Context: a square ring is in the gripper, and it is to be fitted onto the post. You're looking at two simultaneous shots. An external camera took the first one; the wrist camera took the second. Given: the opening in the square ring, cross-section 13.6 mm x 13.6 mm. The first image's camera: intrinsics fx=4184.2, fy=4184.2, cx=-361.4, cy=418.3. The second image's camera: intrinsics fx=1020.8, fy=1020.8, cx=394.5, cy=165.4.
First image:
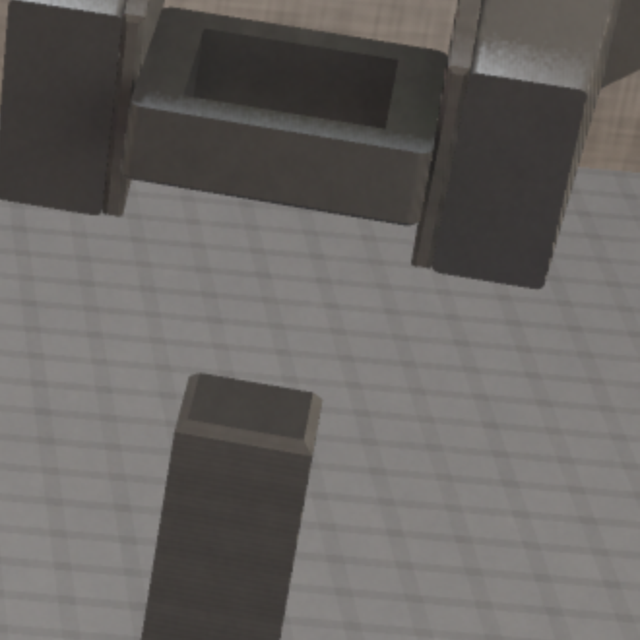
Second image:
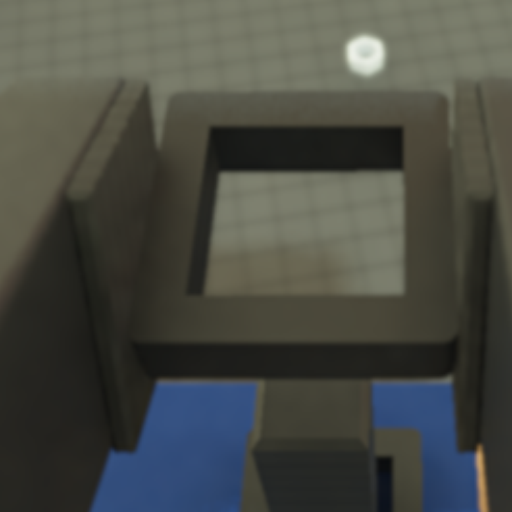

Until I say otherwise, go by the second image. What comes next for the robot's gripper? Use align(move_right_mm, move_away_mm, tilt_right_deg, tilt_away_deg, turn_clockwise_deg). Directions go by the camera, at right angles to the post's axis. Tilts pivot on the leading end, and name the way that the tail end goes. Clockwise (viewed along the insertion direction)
align(-1.1, -1.3, 0, 0, 0)
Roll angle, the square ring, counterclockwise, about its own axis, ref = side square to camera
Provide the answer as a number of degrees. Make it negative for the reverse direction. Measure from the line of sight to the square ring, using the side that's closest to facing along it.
-9
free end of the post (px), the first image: (251, 405)
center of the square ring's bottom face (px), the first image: (280, 150)
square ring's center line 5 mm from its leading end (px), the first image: (291, 82)
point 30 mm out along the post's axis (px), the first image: (317, 10)
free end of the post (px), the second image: (312, 391)
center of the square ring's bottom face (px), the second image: (306, 249)
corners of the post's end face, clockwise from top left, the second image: (267, 348), (361, 347), (359, 437), (259, 437)
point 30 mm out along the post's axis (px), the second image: (279, 182)
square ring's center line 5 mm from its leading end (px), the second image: (301, 208)
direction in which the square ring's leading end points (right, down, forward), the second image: [0.00, 0.61, 0.79]
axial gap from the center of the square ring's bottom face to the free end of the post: 20.1 mm
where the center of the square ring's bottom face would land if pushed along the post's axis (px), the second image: (323, 375)
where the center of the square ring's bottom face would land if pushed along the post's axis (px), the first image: (236, 411)
